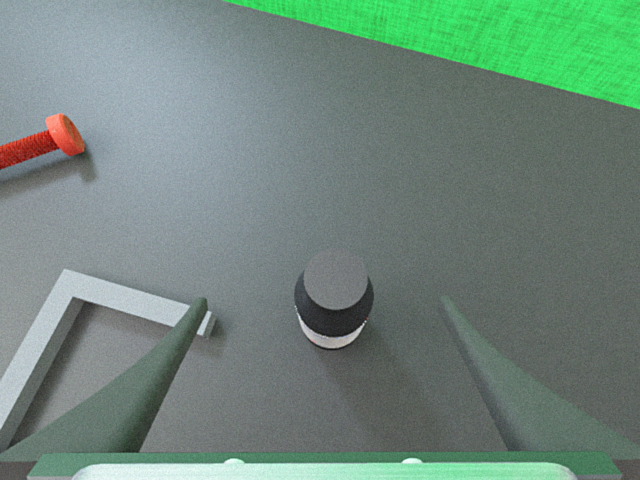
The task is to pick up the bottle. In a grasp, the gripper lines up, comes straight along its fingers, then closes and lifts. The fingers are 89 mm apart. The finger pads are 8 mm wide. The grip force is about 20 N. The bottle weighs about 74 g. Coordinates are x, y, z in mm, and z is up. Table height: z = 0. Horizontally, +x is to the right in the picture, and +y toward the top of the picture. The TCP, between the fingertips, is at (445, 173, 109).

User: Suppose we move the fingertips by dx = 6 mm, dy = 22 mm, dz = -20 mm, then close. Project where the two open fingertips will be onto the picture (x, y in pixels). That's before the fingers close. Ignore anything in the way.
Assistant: (238, 267) and (432, 266)

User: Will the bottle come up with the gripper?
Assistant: Yes

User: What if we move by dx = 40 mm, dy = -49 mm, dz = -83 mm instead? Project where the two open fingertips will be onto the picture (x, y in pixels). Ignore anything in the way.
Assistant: (313, 429) and (479, 429)

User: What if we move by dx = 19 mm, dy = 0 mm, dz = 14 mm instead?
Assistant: (250, 295) and (501, 293)

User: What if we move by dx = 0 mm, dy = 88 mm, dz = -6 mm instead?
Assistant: (230, 128) and (413, 127)

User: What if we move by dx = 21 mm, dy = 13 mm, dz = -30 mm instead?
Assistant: (273, 290) and (462, 289)
